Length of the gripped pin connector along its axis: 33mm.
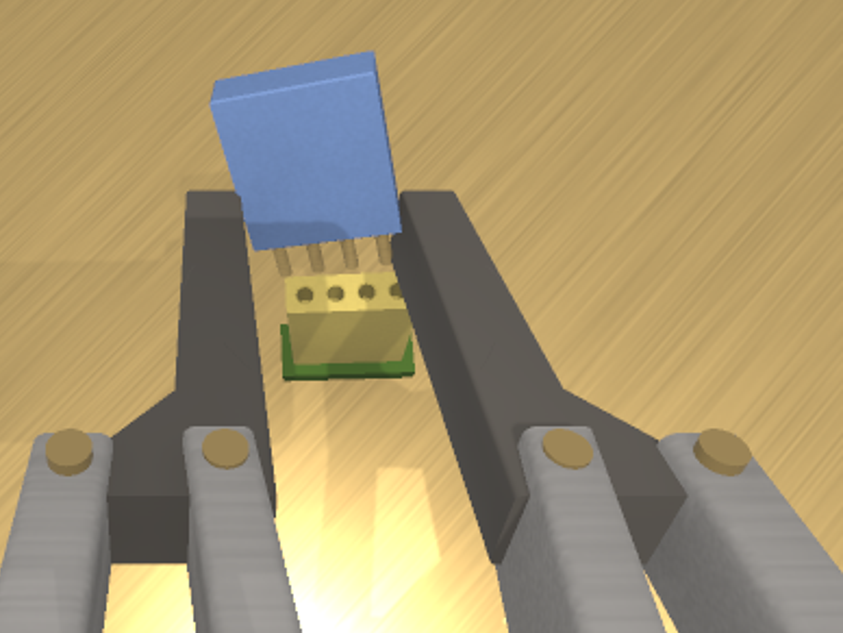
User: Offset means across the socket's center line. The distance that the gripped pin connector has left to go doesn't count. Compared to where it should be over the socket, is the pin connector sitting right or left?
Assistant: left
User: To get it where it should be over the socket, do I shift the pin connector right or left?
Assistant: right
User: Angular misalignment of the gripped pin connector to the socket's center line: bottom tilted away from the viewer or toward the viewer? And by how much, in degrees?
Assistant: Toward, 28.6°
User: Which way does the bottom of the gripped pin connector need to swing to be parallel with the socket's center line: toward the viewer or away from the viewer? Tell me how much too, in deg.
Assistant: Away, 28.6°
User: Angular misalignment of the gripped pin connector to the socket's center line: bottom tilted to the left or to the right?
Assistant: Right
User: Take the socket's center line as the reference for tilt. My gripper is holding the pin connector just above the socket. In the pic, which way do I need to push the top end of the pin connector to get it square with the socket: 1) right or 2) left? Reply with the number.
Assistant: 1
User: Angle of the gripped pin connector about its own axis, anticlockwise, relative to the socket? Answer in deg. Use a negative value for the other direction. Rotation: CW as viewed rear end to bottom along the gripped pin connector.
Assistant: -2.0
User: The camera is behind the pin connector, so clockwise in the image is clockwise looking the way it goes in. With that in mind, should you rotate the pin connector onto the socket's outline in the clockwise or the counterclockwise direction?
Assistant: Rotate it in the counterclockwise direction.
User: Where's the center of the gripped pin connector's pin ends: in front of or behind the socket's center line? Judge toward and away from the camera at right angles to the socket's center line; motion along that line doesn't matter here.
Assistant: In front
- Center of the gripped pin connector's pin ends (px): (335, 267)
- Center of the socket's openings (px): (351, 292)
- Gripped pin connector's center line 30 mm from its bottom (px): (295, 96)
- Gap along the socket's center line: 14 mm
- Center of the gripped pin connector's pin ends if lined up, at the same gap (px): (353, 262)
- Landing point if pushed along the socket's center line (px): (334, 296)
